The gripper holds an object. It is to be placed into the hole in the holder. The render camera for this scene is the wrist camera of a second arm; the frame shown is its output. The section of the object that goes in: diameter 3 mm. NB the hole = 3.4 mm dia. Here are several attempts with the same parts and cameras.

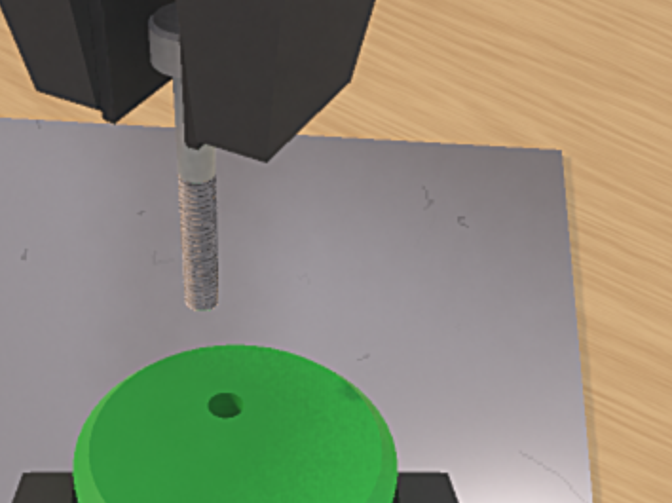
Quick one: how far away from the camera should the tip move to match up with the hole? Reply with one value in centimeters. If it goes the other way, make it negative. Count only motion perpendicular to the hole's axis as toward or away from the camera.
-0.30
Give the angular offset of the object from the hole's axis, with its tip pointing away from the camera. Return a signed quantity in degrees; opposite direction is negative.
0
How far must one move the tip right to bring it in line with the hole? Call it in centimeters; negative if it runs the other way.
0.19
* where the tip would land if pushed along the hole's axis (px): (204, 383)

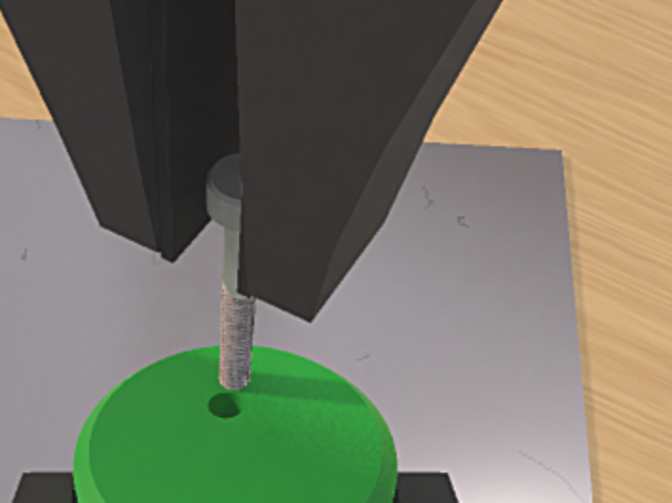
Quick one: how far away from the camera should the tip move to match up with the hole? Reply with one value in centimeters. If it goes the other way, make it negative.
-0.33
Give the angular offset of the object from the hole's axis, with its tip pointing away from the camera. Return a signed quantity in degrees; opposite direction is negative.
8
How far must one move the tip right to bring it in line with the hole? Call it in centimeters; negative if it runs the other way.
-0.08
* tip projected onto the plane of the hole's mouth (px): (234, 381)

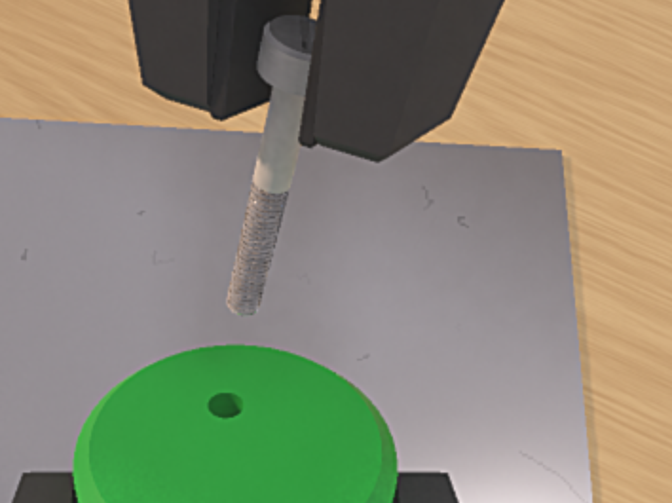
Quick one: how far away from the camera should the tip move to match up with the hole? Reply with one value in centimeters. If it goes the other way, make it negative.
-0.29
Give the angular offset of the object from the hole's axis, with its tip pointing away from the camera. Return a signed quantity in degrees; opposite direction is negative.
2
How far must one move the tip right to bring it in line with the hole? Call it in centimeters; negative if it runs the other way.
-0.15
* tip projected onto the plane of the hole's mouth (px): (241, 384)

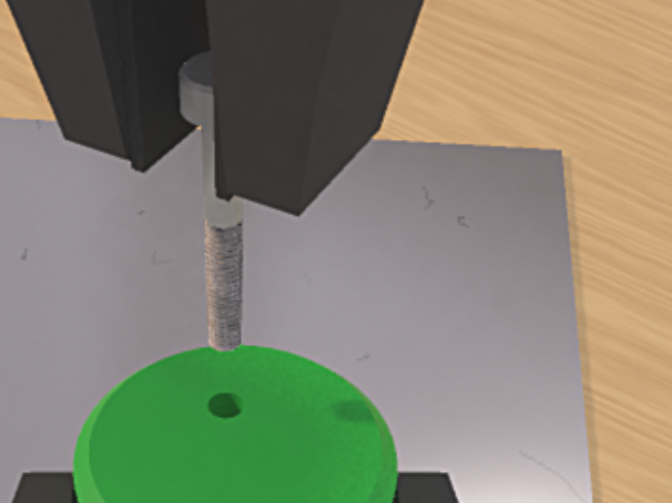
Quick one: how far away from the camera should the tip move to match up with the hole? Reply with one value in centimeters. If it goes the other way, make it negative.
0.00
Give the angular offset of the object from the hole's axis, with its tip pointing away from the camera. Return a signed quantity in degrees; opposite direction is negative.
0
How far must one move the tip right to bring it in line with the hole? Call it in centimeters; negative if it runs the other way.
0.00
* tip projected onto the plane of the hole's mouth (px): (225, 405)

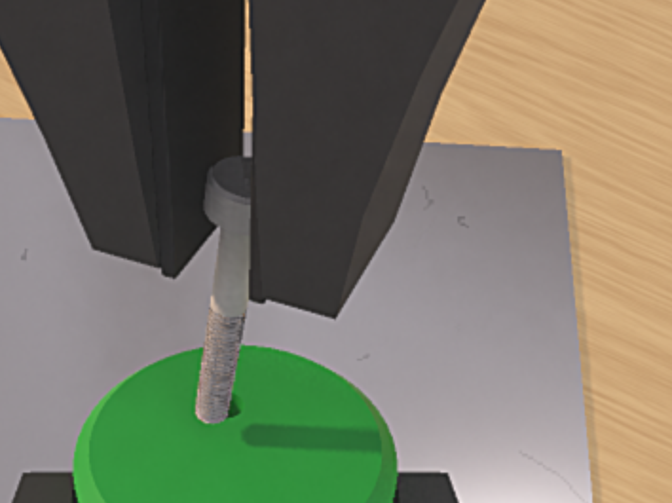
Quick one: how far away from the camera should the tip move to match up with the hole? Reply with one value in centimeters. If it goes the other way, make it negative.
0.36
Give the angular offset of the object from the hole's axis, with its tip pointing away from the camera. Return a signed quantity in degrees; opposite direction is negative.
1
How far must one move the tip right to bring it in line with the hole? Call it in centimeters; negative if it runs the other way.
0.13
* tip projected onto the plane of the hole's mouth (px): (212, 433)

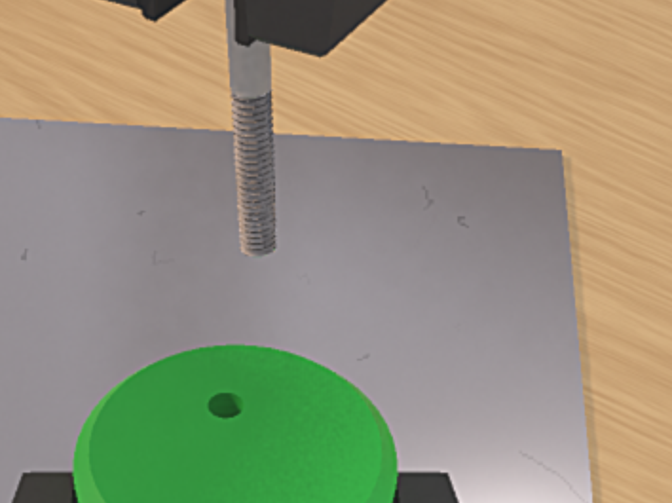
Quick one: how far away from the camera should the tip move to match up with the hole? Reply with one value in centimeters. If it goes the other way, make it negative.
-0.13
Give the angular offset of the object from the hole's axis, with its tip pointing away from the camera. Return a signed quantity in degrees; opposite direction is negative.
-6
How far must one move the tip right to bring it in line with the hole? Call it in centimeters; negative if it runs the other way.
-0.28
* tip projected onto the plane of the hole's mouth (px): (255, 396)

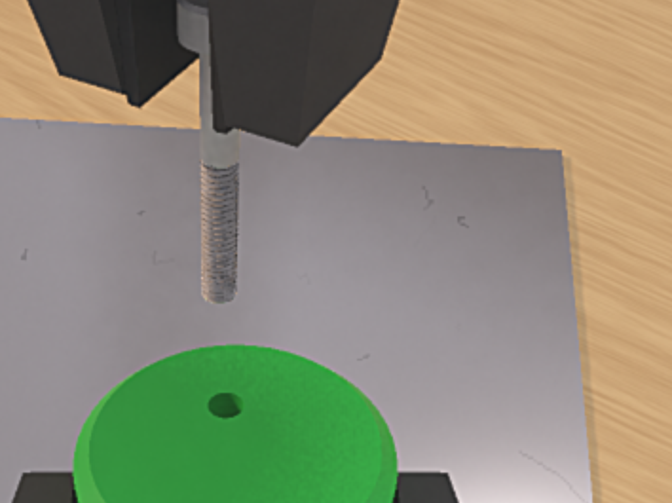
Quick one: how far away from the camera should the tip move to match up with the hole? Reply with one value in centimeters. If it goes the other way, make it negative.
-0.20
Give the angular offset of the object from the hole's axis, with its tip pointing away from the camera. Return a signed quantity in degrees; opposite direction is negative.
-2
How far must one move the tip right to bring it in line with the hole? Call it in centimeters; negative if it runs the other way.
0.05
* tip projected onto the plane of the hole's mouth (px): (220, 390)

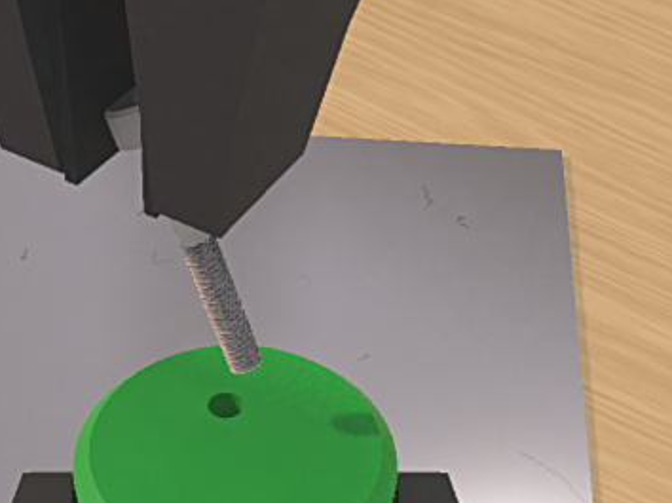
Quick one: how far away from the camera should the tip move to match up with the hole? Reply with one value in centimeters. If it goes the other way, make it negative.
0.19
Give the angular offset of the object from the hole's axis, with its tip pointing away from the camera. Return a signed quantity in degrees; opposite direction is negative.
-10
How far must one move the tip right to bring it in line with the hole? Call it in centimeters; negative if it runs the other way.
-0.18
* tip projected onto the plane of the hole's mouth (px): (245, 419)
